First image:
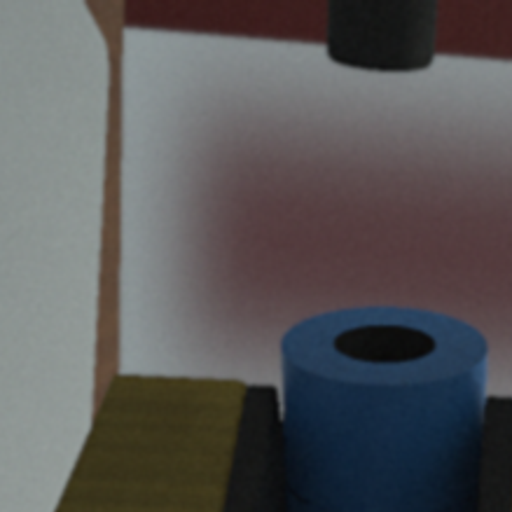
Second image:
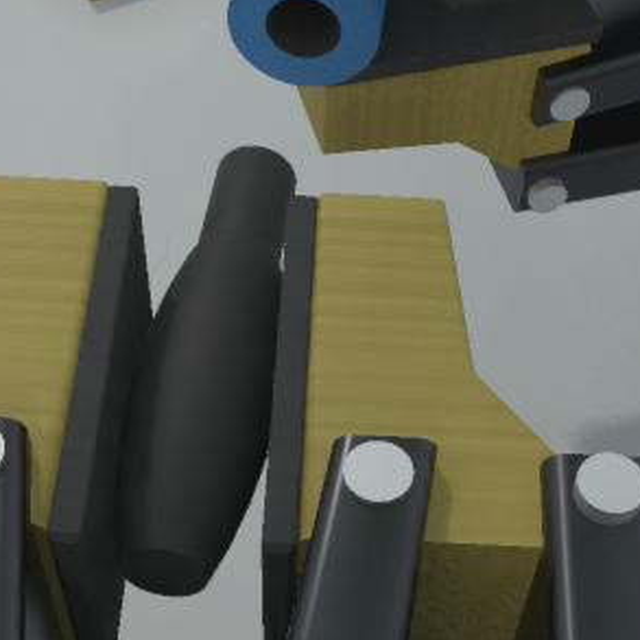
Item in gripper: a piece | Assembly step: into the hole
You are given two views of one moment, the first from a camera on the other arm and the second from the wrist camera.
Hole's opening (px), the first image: [384, 343]
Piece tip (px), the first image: [380, 60]
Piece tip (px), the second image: [257, 174]
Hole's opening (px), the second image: [303, 28]
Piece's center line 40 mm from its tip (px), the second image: [167, 557]
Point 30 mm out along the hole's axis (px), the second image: [252, 260]
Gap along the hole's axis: 0.0196 m
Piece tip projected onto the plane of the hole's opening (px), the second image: [290, 30]
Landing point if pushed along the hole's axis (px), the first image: [380, 336]
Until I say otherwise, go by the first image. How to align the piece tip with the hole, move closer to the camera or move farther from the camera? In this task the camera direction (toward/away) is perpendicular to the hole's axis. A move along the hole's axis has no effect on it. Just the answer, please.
Closer
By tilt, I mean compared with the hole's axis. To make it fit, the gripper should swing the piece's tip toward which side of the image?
Right
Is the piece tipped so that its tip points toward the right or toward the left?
Its tip points toward the left.
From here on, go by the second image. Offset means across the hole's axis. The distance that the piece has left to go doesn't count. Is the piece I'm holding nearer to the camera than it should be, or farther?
It's farther than it should be.
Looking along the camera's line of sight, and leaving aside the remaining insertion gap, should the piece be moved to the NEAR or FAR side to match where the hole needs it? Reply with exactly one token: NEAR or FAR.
NEAR
